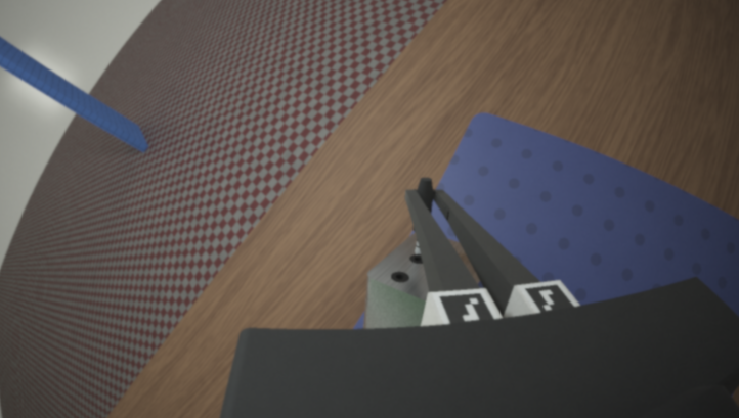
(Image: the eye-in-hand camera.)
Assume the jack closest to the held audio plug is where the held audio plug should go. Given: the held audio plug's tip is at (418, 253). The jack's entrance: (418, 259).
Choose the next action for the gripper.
Shift the held audio plug 1.7 mm towards the camera. Then push it straight in.
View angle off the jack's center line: 58°
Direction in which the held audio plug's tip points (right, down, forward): [0.02, 0.93, 0.38]
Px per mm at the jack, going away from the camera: 1.0
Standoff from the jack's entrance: 2.5 mm
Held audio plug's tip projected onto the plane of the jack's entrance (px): (417, 257)
